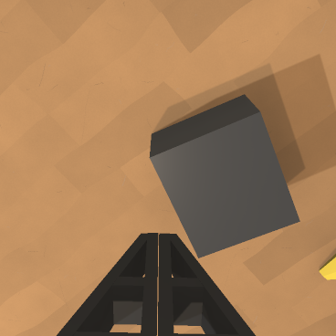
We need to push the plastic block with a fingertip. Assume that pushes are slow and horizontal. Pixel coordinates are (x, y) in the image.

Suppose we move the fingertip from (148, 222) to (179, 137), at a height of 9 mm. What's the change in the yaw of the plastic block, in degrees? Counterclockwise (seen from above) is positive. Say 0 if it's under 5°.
-29
